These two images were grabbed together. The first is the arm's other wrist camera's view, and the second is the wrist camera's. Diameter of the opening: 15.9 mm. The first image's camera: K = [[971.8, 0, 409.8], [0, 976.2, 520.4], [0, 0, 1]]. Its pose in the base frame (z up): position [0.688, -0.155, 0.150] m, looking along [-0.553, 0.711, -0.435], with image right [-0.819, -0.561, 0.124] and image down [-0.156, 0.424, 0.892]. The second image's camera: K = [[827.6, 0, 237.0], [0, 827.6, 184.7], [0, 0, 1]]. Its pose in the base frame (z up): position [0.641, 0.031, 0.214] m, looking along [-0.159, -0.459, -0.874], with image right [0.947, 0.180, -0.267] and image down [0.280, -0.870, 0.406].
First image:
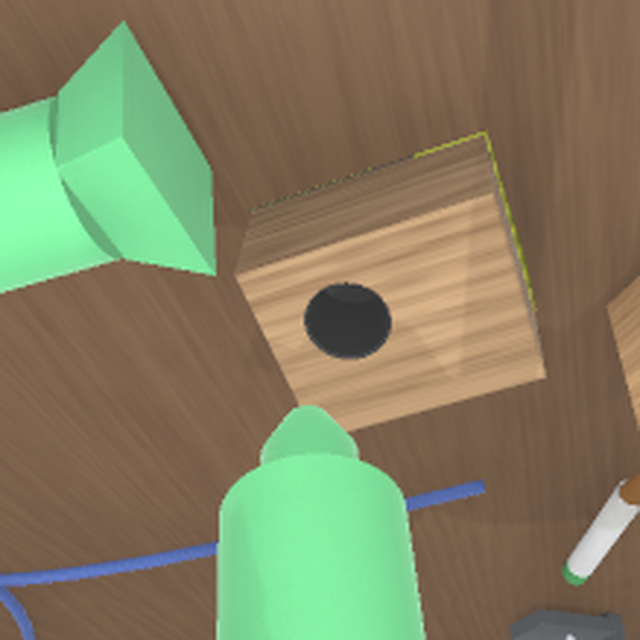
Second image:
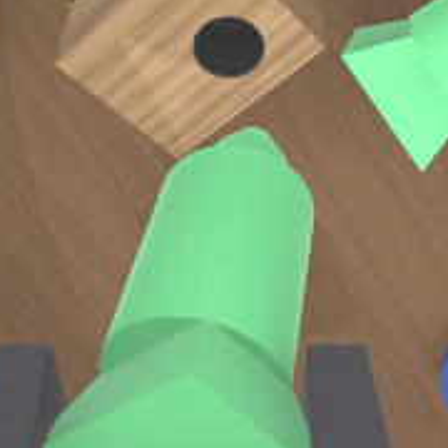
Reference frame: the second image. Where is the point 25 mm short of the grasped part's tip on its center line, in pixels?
(234, 221)

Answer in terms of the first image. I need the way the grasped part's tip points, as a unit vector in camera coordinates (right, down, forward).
[-0.11, -0.76, 0.64]

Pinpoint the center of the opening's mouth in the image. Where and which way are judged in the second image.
(228, 48)

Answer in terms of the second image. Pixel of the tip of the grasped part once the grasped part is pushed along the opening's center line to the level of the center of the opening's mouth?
(251, 47)

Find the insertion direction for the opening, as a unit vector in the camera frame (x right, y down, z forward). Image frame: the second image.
[0.00, -0.67, 0.74]

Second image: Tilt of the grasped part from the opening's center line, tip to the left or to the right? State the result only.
right

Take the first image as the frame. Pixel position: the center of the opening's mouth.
(347, 322)

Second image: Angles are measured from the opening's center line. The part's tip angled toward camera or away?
away

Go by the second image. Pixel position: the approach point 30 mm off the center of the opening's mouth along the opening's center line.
(227, 127)

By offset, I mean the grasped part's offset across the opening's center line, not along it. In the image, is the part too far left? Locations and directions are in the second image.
No

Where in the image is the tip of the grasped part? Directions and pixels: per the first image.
(307, 421)

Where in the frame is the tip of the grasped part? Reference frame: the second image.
(253, 142)

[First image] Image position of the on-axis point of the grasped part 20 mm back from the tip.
(313, 512)

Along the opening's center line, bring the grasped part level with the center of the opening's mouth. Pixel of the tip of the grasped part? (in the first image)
(321, 312)

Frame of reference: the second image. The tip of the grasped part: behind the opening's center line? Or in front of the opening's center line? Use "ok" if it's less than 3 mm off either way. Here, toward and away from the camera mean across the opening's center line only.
ok

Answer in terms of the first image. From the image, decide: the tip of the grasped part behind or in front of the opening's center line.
in front

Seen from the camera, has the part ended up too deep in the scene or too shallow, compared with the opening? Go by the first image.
Too shallow
